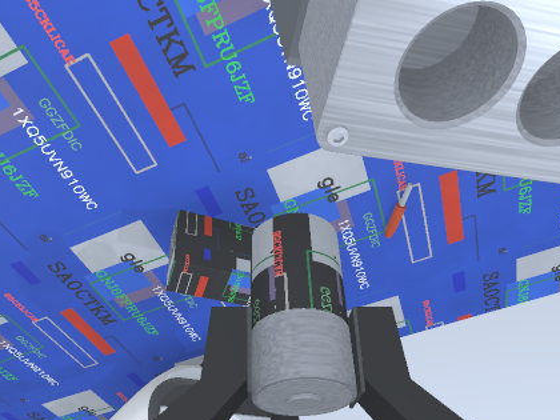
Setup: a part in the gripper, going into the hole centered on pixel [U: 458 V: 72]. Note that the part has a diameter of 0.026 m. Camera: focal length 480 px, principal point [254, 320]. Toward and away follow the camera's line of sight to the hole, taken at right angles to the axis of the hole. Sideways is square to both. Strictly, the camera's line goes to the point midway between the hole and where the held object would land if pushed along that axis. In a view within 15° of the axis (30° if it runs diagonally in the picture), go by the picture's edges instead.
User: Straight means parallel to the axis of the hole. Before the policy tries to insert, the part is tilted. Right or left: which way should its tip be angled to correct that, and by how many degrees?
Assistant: Left, 4 degrees

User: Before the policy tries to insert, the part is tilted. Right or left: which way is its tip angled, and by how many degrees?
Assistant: Right, 4 degrees

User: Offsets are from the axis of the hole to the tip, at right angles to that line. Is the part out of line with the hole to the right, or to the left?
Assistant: left

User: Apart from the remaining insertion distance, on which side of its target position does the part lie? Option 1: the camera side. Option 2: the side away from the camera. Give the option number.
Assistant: 2

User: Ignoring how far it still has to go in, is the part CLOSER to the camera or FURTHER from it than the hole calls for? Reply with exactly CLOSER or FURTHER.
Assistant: FURTHER

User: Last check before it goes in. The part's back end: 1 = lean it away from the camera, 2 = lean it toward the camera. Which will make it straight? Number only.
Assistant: 2

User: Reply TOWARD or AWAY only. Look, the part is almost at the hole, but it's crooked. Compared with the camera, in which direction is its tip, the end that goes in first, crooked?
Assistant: TOWARD

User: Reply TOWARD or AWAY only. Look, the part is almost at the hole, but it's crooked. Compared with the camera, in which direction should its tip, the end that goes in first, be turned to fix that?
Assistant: AWAY
